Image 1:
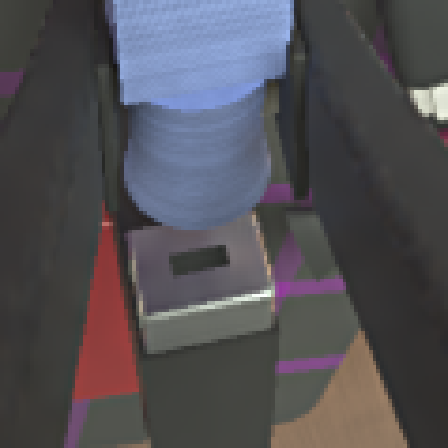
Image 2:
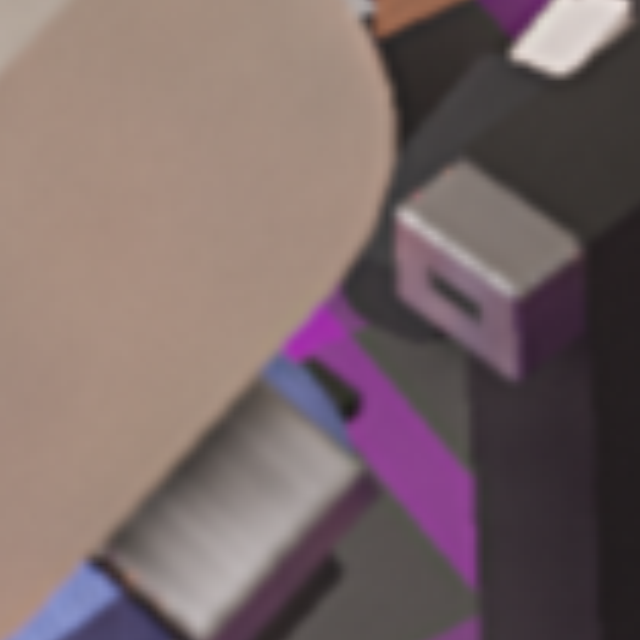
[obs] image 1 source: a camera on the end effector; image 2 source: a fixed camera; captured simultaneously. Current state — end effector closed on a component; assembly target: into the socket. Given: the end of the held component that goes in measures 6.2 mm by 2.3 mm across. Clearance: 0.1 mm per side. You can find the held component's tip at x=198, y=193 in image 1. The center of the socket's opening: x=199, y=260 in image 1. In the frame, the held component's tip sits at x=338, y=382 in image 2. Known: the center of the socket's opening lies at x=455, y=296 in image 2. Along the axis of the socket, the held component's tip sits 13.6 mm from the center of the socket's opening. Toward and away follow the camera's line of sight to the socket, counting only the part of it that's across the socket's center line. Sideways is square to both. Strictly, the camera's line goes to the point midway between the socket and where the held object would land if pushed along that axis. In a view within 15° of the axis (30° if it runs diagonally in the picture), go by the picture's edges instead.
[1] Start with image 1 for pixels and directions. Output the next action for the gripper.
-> It's lined up and straight, so push it straight in.
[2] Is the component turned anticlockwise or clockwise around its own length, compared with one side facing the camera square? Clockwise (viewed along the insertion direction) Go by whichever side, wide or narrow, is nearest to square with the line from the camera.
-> Anticlockwise
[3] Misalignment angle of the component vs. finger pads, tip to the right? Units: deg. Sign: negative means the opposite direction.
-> 0
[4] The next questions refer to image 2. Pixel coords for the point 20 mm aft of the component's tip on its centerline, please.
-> x=158, y=516
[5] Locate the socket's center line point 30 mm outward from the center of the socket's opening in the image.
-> x=192, y=492
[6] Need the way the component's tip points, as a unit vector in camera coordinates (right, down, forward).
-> [0.73, -0.40, 0.55]
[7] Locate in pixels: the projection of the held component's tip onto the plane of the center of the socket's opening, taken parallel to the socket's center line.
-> x=454, y=295
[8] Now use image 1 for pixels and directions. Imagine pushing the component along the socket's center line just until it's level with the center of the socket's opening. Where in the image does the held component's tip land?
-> x=199, y=260
